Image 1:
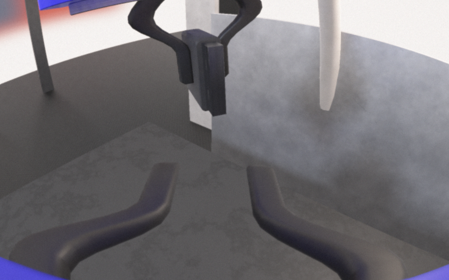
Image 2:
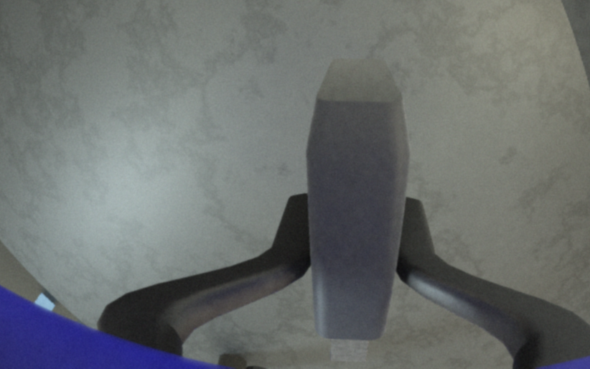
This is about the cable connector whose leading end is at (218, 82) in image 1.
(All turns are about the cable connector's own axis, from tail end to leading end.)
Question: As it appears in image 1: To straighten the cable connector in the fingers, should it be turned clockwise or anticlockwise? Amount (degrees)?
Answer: Anticlockwise, 1°

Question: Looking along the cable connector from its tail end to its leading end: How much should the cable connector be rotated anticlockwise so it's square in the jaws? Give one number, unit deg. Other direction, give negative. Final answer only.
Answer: -1

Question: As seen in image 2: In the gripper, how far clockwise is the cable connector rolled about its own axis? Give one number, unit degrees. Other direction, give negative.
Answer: -1

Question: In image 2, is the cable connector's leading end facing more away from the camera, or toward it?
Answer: Away
